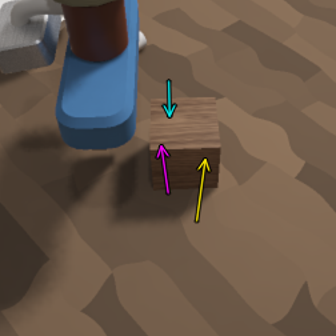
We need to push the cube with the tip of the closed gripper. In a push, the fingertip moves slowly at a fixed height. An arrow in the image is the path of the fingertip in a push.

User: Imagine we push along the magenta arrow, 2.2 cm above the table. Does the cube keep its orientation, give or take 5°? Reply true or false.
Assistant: false
